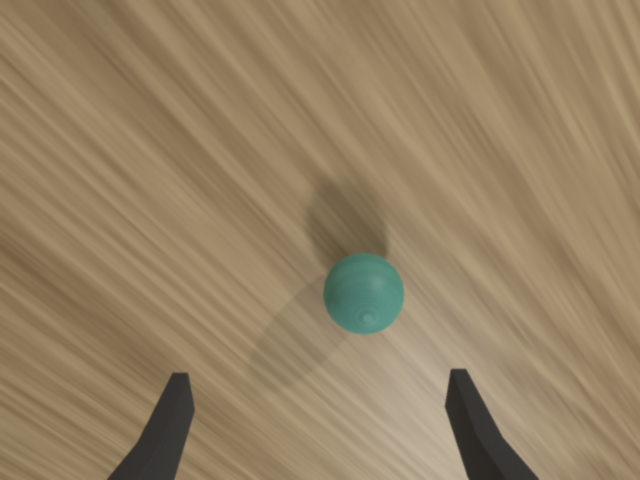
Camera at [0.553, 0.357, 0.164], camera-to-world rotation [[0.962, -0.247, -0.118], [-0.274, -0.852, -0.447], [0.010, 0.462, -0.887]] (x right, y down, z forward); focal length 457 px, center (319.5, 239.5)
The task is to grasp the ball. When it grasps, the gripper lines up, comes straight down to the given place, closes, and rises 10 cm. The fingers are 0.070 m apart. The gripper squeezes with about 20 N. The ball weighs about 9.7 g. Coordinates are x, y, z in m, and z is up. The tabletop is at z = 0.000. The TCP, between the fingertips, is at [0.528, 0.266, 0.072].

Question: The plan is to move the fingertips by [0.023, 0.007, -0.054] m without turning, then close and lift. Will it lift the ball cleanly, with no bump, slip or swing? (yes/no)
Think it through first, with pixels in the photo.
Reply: Open fingertips: [276, 254] and [468, 252]
Their height above the table: 0.018 m
Way in: clear.
The fingers overlap it by 0.007 m from their tips.
They only catch its edge, so the first finger pushes it aside.
Answer: no

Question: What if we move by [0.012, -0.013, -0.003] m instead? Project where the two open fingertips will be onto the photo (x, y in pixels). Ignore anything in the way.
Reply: [252, 407] and [493, 403]

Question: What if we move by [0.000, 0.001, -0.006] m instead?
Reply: [195, 374] and [441, 370]

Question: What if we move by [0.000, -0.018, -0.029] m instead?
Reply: [232, 363] and [433, 360]
